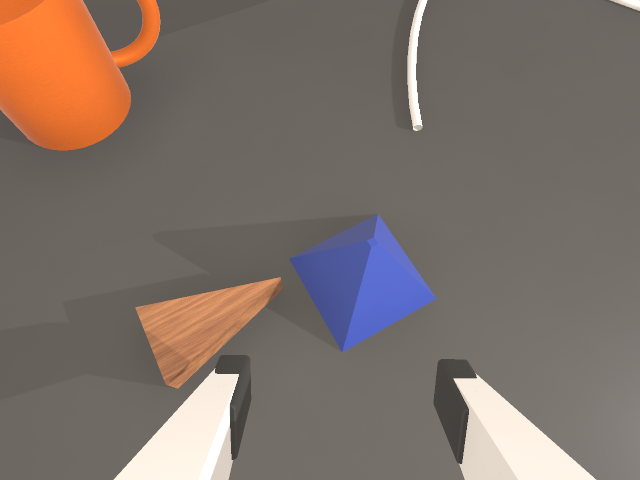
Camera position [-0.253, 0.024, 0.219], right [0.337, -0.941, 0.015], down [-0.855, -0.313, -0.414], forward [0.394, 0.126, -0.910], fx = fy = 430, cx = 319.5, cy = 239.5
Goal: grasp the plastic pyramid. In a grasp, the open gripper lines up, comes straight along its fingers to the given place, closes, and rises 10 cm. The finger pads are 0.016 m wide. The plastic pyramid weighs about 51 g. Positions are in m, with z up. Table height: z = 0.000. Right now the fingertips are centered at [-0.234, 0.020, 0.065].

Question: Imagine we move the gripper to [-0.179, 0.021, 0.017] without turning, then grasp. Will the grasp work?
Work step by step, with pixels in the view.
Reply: Open fingertips: [306, 280] and [432, 283]
Their height above the table: 0.017 m
Way in: clear.
The fingers overlap it by 0.017 m from their tips.
They meet a corner or a slope.
That's too steep for friction to hold.
Answer: No

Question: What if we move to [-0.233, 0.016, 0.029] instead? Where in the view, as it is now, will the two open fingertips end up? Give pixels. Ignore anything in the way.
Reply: [272, 390] and [422, 393]

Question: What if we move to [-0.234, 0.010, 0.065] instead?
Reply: [276, 388] and [462, 392]

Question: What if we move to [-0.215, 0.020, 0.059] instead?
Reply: [273, 331] and [442, 334]

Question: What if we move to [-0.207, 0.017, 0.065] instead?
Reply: [288, 309] and [460, 313]
